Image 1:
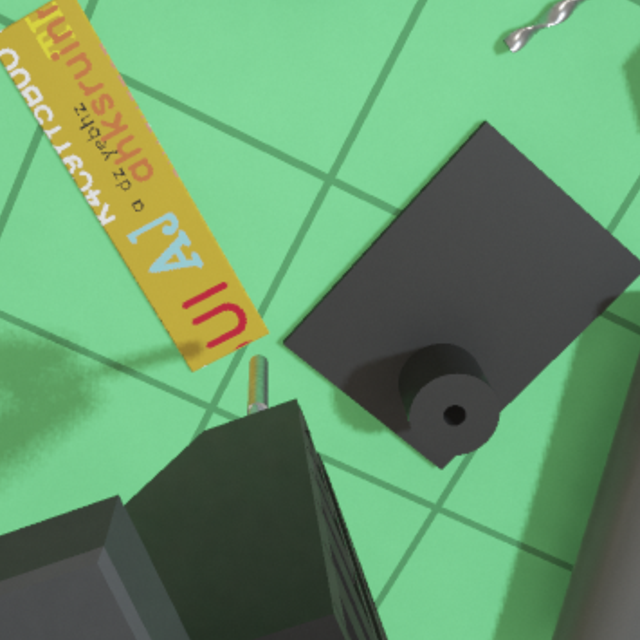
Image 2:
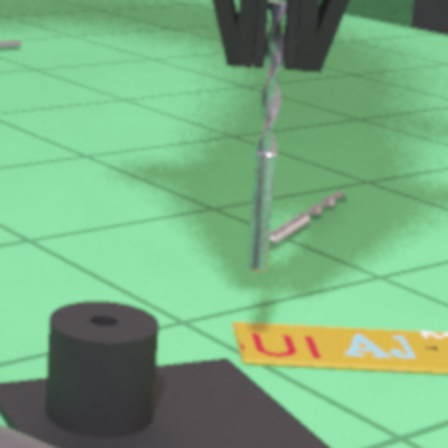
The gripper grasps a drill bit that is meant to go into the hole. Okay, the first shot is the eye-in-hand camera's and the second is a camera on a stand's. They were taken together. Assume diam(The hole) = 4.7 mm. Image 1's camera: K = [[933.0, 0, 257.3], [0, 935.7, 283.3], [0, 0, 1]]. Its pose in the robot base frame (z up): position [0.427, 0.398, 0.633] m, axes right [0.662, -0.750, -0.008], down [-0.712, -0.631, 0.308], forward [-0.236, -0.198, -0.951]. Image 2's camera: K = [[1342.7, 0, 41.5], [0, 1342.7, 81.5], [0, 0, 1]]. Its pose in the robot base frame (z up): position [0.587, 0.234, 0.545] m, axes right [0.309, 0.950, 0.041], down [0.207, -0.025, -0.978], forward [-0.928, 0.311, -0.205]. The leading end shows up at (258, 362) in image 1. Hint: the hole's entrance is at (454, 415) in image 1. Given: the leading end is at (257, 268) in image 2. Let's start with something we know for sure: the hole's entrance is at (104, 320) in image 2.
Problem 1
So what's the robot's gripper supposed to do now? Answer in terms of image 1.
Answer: Shift the drill bit 36 mm right and 20 mm farther from the camera. Then push it straight in.
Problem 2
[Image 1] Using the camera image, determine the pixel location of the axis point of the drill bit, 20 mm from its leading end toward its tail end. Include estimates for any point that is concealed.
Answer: (258, 406)
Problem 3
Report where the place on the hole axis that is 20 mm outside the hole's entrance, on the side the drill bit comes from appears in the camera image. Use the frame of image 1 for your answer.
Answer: (475, 463)
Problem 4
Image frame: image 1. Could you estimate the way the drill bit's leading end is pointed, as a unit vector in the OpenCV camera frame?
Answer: [0.01, -0.31, 0.95]
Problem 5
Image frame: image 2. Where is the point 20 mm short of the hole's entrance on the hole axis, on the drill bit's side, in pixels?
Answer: (110, 206)
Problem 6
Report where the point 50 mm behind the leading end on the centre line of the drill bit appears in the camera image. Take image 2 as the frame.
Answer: (277, 6)
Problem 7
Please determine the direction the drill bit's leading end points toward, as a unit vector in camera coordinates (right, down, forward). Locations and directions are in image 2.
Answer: [-0.04, 0.98, 0.20]
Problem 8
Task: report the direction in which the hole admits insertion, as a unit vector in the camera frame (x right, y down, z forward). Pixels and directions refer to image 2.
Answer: [-0.04, 0.98, 0.20]
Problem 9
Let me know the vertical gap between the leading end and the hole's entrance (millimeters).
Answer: 0 mm
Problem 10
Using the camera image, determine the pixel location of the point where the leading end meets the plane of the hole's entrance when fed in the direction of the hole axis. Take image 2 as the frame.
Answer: (257, 269)
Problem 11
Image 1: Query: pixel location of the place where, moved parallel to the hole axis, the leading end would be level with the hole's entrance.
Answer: (258, 362)
